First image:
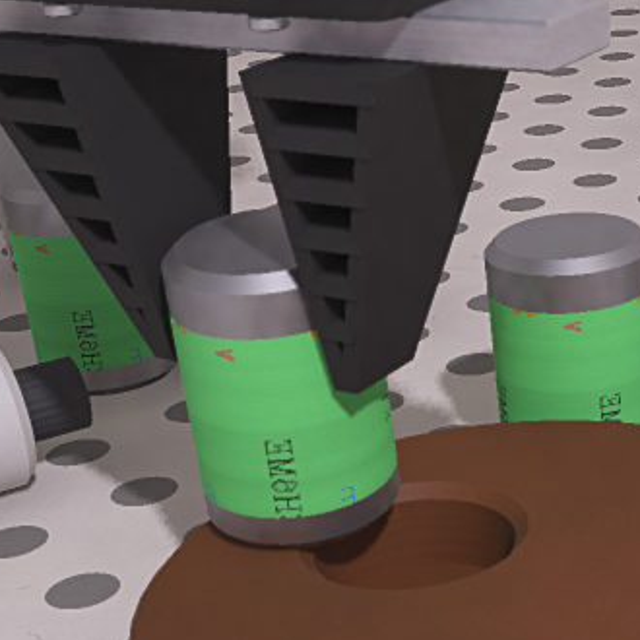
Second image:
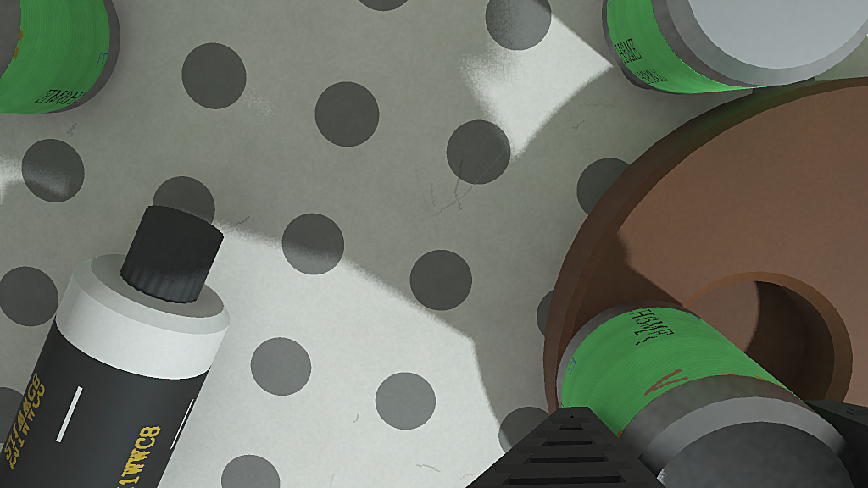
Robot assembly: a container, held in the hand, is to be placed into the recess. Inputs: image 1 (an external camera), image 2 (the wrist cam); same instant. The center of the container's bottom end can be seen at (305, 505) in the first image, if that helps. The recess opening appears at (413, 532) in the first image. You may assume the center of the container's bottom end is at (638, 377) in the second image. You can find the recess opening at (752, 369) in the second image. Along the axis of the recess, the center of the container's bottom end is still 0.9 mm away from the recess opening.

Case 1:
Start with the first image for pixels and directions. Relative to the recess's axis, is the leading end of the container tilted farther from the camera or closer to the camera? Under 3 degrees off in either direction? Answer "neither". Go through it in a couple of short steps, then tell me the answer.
Leading end at (305, 505)
30 mm back along its center line: (277, 322)
If it were straight, that would be at (276, 317)
The difference has a component of 4.5 px closer to the camera
At about 2.43 px/mm, that's 4.5 / 2.43 = 1.9 mm
Its rear end leans asin(1.9 / 30) = 4° that way, so its leading end points farther from the camera
Answer: farther

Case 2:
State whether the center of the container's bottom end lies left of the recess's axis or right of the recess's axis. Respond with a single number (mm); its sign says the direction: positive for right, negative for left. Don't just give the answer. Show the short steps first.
Leading end at (305, 505), recess at (413, 532)
Gap along the axis ≈ 0.9 mm
Pushed straight in, it lands at (306, 511)
Its miss has a component of 103.1 px left
Scale that way ≈ 6.86 px/mm
Offset = 103.1 / 6.86 = 15.0 mm
Answer: -15.0

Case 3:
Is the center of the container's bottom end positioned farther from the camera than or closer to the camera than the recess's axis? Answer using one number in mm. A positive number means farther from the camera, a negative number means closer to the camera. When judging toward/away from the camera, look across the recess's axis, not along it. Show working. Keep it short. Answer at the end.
The first image: leading end at (305, 505), recess at (413, 532)
The second image: leading end at (638, 377), recess at (752, 369)
Let g be the gap along the axis, d the offset away from the first image's camera, and s the offset to the right in the first image
s ≈ -15.0 mm
In the first image it looks 6.0 mm out along the axis: 0.89 g + 0.46 d + 0.01 s = 6.0
In the second image it looks -11.9 mm out along the axis: 0.48 g - 0.87 d + 0.13 s = -11.9
Solving: g = 0.8 mm, d = 11.9 mm
Answer: 11.9
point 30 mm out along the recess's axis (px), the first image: (389, 339)
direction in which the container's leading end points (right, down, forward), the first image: [0.05, 0.86, 0.51]
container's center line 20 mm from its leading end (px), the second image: (680, 431)
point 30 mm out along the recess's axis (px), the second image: (844, 445)
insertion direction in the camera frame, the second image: [0.02, -0.17, 0.99]
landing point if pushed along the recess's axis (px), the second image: (637, 376)

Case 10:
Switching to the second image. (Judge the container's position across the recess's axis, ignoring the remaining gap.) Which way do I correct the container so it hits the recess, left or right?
right

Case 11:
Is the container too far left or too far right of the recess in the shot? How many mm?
Left, 19.1 mm

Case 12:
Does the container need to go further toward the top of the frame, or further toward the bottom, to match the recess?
Further toward the top
